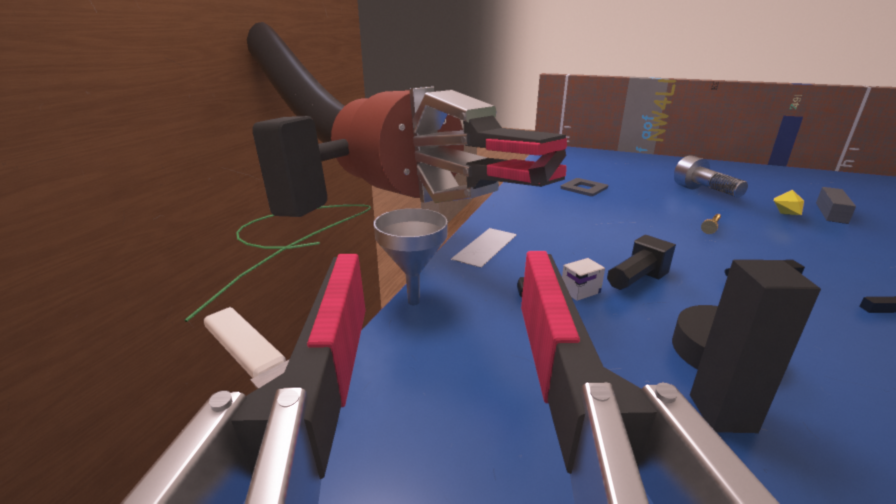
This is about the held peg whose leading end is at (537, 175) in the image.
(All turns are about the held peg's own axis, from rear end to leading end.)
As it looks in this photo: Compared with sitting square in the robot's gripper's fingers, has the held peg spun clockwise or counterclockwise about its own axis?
counterclockwise
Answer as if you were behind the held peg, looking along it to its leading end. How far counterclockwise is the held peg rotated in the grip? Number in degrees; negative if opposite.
-11
